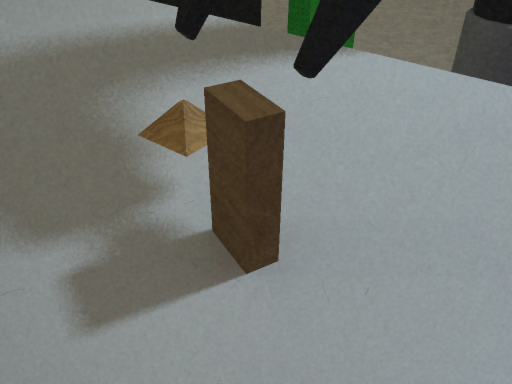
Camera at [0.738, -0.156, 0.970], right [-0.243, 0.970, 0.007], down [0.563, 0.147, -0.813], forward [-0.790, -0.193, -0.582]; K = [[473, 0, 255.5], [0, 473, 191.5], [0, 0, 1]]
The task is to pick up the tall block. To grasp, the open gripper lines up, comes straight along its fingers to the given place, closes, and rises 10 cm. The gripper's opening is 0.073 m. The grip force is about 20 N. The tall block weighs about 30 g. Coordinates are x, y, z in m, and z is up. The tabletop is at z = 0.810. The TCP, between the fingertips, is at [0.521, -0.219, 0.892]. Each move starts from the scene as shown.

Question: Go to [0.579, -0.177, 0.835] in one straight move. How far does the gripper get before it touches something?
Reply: About 0.076 m

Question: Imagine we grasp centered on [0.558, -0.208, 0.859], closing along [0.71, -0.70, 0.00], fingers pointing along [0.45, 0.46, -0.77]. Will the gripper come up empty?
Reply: No

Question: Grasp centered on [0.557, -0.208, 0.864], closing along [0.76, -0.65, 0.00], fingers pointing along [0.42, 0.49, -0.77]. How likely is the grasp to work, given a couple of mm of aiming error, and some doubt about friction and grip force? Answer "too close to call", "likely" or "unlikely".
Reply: likely

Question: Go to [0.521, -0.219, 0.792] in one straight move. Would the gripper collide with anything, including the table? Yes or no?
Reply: Yes

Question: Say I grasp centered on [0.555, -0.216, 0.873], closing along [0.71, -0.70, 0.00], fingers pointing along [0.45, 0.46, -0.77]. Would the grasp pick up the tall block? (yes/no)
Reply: yes
